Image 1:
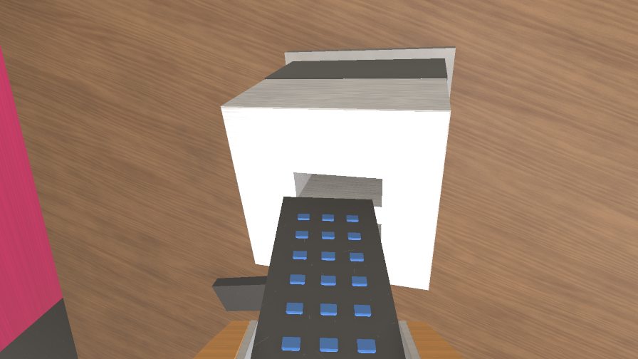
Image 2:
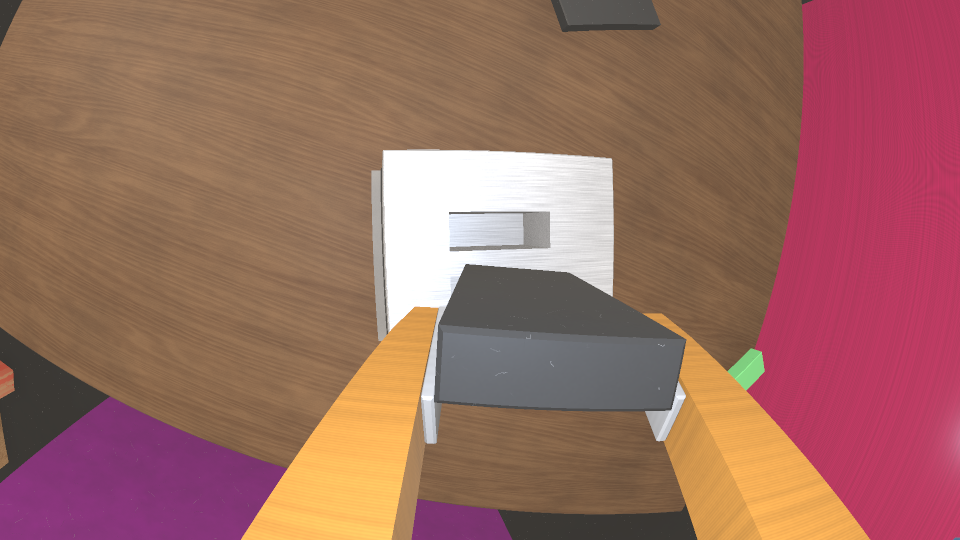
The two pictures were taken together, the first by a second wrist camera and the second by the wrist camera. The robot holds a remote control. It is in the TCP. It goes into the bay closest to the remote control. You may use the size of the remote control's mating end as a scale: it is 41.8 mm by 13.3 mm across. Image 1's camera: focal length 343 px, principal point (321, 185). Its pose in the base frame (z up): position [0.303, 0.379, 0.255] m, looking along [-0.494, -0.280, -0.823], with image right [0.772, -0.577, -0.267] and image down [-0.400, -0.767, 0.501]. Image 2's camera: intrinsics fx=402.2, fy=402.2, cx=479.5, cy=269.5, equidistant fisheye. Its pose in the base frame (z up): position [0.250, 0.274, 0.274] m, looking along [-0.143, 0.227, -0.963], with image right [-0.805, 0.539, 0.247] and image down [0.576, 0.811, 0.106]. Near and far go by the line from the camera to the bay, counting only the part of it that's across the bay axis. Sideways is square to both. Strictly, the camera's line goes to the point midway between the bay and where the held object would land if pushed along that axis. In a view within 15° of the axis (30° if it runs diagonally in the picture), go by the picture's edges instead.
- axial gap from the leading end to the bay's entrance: 10.2 mm
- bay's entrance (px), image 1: (337, 189)
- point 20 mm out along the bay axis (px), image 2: (518, 301)
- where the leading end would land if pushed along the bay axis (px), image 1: (332, 197)
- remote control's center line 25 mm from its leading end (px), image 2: (522, 295)
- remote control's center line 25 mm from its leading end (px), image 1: (327, 242)

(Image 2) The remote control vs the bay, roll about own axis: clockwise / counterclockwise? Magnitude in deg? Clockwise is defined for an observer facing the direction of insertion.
clockwise, 6 degrees

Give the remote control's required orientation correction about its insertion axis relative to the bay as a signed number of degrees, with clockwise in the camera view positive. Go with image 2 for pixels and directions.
-6°
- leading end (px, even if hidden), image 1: (327, 208)
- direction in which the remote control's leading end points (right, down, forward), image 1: [0.01, -0.51, 0.86]

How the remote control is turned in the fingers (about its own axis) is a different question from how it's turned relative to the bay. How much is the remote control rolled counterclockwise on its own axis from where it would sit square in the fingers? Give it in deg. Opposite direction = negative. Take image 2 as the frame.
-2
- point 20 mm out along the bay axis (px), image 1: (326, 212)
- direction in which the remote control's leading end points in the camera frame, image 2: [0.01, -0.11, 0.99]

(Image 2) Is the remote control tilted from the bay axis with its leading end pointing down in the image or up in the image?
up
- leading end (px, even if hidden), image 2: (516, 284)
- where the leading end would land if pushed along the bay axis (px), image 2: (508, 281)
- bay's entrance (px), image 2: (502, 292)
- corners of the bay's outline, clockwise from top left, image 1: (293, 172), (382, 178), (381, 207), (296, 199)

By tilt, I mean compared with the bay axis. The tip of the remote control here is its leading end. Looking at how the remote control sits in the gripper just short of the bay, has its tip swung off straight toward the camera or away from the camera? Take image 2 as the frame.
Its tip has swung 13° away from the camera.

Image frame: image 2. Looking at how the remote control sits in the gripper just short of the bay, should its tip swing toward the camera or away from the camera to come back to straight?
Its tip should swing 13° toward the camera.

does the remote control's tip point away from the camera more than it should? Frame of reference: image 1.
yes

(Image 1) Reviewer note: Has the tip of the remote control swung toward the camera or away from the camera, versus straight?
The tip has swung 6° away from the camera.
